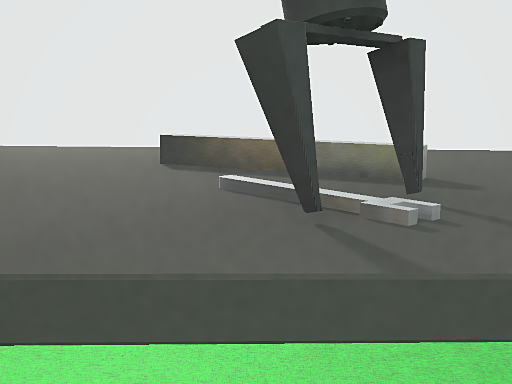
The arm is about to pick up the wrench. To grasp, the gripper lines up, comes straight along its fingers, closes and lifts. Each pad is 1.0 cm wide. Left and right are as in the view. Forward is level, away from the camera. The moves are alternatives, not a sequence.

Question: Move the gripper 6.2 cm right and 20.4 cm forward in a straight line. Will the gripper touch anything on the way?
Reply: Yes

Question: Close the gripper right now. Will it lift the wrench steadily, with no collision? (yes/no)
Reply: yes

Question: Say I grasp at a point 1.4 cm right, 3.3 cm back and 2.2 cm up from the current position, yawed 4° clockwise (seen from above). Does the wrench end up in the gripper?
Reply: No.

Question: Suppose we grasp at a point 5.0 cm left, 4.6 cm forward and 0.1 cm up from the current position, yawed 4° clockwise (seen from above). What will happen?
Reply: It's held firmly, and lifts cleanly.

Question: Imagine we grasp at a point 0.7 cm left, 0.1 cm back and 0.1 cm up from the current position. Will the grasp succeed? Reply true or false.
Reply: true

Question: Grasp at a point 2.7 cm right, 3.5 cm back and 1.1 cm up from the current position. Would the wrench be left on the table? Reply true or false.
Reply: true

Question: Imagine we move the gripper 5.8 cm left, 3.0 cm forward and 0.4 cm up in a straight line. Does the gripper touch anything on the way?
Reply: No.

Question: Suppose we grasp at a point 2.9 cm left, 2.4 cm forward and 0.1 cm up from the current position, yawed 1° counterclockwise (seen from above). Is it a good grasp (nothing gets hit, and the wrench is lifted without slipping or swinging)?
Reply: Yes.

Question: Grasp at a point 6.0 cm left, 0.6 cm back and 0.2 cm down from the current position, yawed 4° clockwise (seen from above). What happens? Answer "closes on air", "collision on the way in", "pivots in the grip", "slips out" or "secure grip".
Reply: secure grip

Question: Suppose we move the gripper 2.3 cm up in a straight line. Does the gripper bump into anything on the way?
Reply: No

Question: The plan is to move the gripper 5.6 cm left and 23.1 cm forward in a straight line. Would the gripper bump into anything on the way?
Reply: Yes.
